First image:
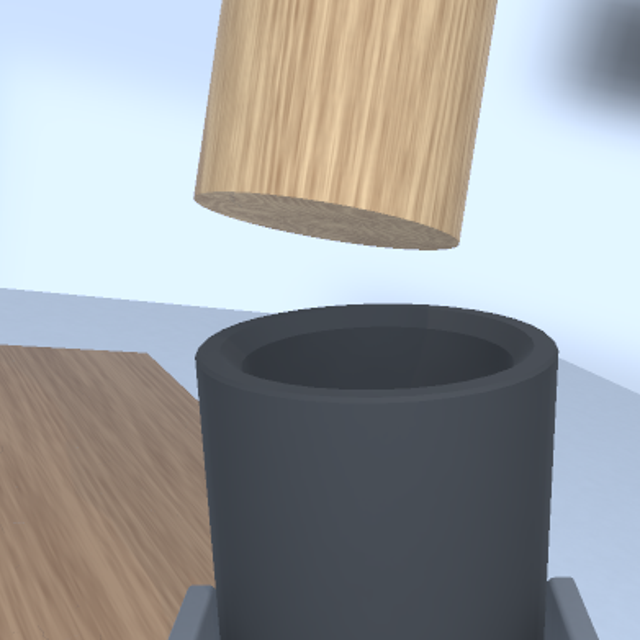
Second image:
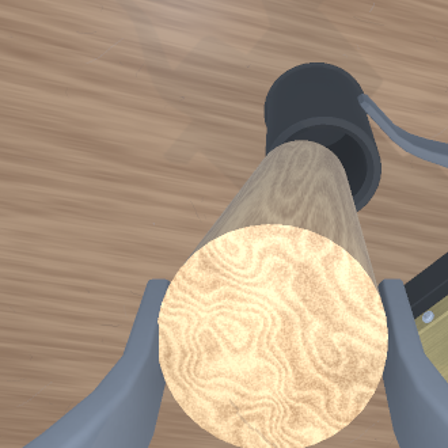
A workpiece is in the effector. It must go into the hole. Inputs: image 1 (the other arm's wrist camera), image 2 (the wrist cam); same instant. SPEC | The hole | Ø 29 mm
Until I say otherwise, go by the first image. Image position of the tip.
(328, 224)
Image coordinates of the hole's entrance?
(377, 341)
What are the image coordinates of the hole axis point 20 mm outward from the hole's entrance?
(373, 145)
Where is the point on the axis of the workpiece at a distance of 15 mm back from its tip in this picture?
(349, 84)
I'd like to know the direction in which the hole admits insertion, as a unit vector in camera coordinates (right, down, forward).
[0.01, 0.95, 0.32]
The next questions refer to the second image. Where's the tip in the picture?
(301, 186)
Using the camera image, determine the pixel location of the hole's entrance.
(323, 171)
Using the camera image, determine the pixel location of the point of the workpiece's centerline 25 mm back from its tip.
(298, 200)
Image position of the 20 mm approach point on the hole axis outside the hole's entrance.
(326, 200)
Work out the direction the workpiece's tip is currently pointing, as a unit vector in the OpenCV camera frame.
[0.01, -0.05, 1.00]
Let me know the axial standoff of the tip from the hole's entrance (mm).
12
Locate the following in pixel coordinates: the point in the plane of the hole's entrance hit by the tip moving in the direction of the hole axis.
(300, 170)
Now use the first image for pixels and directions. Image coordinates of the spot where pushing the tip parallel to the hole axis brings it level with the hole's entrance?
(332, 329)
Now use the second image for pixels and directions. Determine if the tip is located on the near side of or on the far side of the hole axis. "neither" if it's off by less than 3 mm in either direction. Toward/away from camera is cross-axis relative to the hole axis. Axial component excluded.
neither
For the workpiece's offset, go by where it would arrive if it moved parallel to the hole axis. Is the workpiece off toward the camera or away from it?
toward
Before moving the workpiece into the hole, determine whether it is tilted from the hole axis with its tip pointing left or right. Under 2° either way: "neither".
neither
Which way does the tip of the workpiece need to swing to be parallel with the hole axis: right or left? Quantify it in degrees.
1° left
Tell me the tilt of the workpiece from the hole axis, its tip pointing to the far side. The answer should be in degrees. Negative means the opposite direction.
18
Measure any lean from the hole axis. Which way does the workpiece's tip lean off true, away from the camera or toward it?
Away
